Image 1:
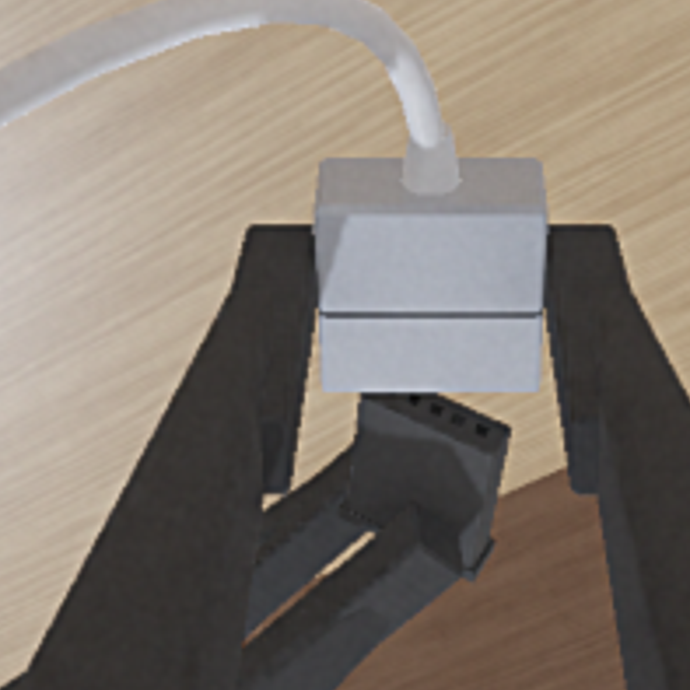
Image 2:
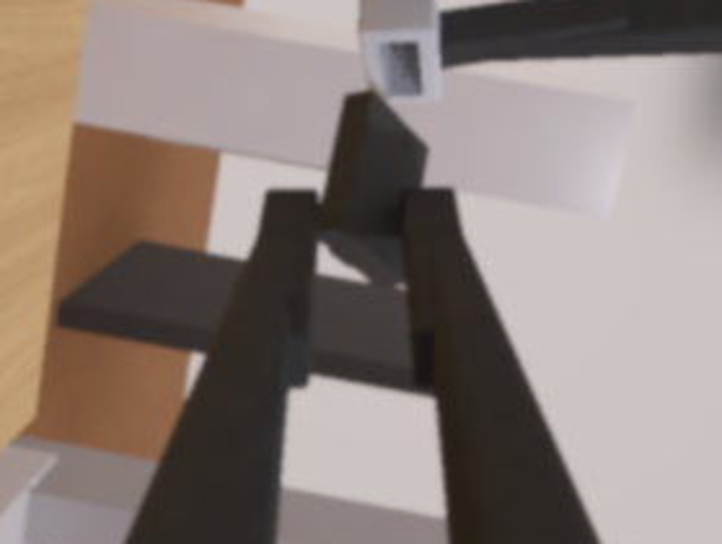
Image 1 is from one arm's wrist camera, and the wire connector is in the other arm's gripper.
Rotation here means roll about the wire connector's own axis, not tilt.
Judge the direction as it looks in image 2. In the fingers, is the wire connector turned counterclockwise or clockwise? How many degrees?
Counterclockwise, 31°
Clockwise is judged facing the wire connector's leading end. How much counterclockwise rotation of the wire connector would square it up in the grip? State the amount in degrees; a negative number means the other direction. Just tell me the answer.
31
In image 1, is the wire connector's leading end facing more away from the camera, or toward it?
Toward
